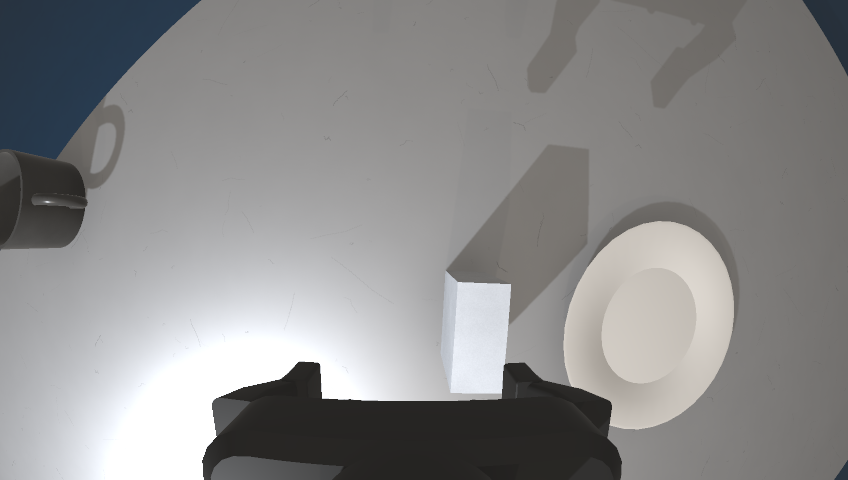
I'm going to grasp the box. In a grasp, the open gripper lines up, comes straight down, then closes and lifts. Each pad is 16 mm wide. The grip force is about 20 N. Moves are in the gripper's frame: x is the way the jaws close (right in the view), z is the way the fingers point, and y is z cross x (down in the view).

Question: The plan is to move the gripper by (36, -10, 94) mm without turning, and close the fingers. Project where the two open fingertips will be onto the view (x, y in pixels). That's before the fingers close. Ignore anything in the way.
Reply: (408, 319) and (525, 318)

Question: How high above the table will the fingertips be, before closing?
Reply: 58 mm

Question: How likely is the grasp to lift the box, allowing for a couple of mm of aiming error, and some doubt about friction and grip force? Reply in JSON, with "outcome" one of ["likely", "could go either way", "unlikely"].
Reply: {"outcome": "likely"}
